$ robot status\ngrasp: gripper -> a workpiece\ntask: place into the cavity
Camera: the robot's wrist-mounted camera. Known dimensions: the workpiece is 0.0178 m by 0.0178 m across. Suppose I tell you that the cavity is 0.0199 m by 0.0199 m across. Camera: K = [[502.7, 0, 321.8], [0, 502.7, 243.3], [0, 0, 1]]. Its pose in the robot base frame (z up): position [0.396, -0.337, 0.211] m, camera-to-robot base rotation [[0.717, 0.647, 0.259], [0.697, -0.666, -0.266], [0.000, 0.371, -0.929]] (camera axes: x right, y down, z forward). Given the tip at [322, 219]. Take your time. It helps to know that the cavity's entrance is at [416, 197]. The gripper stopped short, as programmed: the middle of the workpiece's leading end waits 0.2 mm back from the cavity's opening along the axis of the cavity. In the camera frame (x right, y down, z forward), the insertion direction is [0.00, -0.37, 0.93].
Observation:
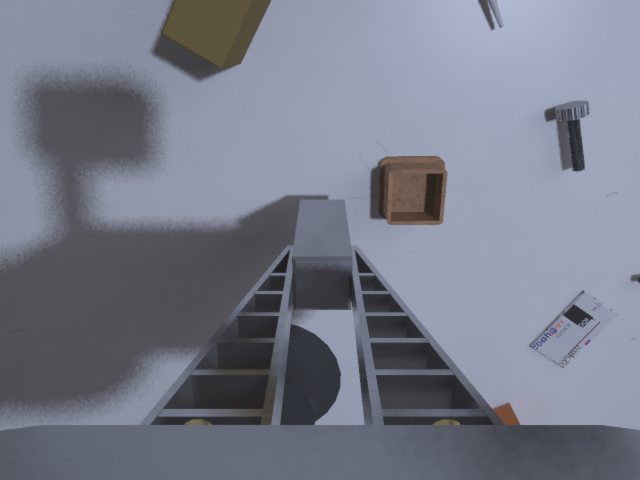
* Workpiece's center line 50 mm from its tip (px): [322, 271]
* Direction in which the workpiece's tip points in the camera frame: [0.00, -0.37, 0.93]
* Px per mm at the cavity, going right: 2.5
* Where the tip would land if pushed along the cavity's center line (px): [322, 219]
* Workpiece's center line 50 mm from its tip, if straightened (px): [322, 271]

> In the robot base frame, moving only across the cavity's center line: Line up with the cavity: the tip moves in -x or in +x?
+x

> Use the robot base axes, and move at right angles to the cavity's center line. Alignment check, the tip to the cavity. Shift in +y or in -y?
+y

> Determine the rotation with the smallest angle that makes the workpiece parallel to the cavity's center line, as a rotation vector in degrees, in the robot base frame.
[0, 0, 0]

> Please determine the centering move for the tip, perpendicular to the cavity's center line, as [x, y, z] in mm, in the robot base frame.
[20.8, 33.0, 0.0]

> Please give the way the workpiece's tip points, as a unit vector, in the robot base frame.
[0.00, 0.00, -1.00]
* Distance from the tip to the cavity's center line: 39 mm
